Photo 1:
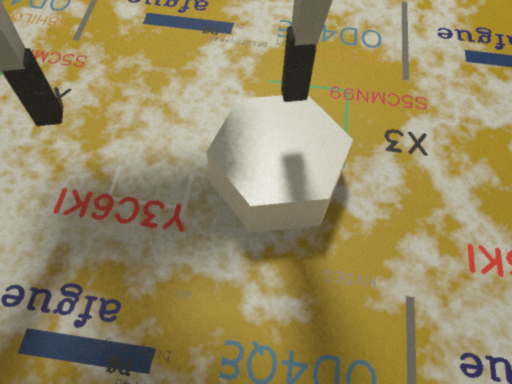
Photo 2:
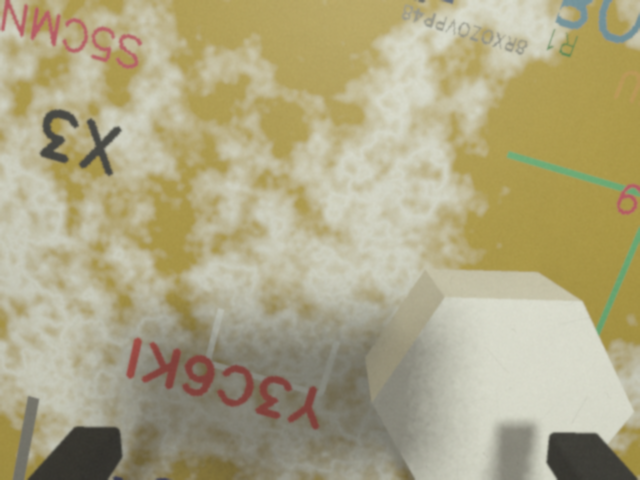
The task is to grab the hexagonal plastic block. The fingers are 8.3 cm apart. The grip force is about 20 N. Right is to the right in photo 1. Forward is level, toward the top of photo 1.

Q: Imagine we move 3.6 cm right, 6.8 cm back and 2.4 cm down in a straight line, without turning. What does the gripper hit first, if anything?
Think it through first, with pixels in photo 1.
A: Path of the gripper's tip: [174, 106] to [269, 301]
Height above the table: 5.1 cm to 2.7 cm
Nothing is in the way.
Answer: Nothing
